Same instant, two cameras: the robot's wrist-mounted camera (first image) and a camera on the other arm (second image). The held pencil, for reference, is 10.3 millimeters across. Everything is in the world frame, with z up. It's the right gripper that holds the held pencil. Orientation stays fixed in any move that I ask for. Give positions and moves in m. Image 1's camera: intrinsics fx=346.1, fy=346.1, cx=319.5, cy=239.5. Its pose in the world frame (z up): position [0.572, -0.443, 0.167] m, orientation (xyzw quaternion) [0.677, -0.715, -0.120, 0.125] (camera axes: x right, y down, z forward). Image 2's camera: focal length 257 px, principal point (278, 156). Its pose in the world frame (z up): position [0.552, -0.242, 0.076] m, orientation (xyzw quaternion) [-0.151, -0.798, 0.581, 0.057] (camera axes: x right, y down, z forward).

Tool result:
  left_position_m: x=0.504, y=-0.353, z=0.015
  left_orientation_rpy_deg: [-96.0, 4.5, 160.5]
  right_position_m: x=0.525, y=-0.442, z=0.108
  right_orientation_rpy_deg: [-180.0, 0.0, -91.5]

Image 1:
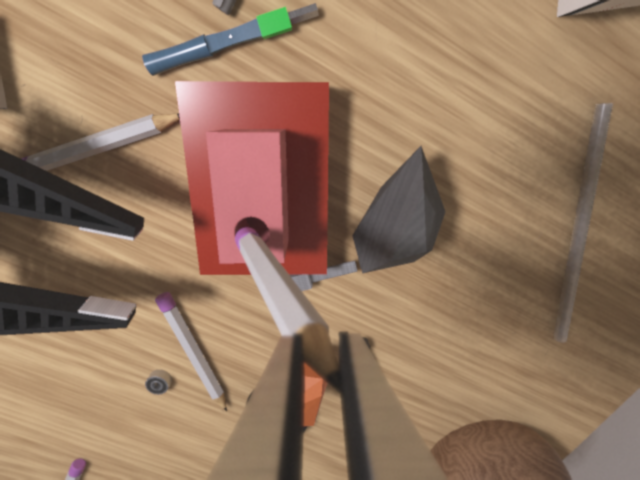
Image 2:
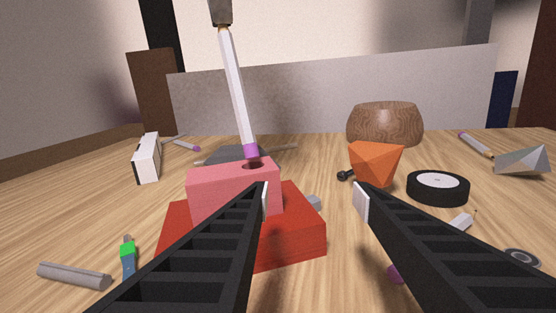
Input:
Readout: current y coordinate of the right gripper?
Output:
-0.442

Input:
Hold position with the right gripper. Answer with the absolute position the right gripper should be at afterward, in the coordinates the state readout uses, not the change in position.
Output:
x=0.525, y=-0.442, z=0.108

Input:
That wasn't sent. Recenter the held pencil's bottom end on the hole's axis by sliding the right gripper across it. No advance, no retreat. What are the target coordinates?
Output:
x=0.525, y=-0.444, z=0.108
